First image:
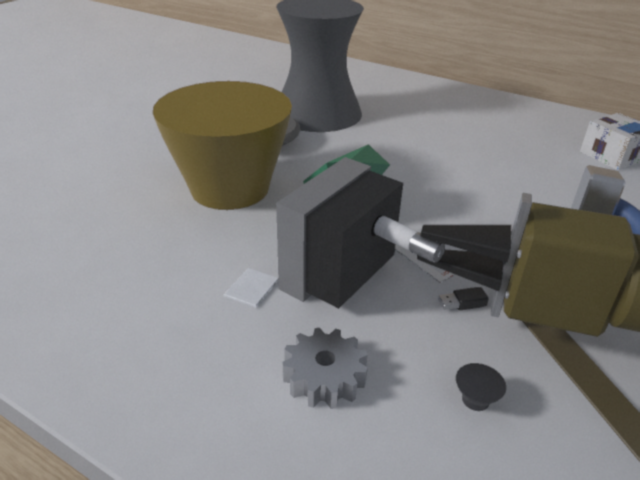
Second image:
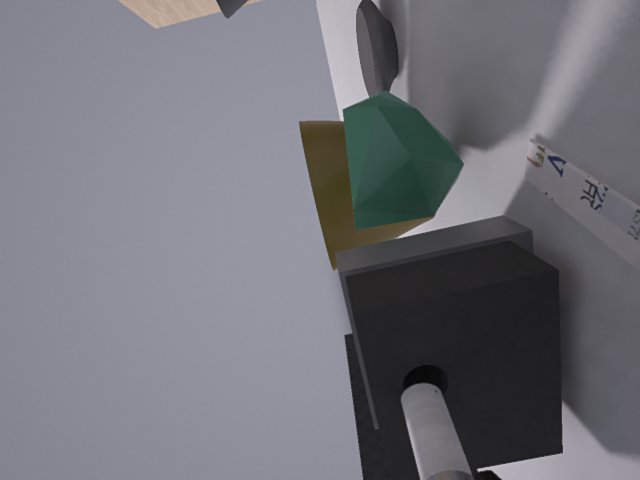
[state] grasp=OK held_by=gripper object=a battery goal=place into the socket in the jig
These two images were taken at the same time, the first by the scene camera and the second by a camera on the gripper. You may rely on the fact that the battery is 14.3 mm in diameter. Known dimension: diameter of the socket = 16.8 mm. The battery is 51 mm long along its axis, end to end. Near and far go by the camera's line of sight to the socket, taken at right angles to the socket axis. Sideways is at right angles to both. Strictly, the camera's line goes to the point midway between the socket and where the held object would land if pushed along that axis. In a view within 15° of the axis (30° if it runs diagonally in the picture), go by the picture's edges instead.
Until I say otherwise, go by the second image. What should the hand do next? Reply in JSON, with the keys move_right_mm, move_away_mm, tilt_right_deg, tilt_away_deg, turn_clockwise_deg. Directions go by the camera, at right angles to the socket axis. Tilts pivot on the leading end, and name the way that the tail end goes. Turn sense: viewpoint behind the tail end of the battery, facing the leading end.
{"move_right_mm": 3.2, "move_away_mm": -1.5, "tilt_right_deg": 4, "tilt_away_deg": -7, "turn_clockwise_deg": 0}
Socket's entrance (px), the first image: (377, 225)
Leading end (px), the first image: (380, 225)
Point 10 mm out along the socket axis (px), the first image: (389, 230)
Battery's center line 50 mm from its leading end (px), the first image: (439, 253)
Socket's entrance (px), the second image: (425, 384)
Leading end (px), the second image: (421, 397)
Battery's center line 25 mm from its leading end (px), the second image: (443, 467)
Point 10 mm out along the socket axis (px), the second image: (434, 404)
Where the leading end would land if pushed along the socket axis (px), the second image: (418, 390)
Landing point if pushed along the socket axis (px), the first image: (376, 223)
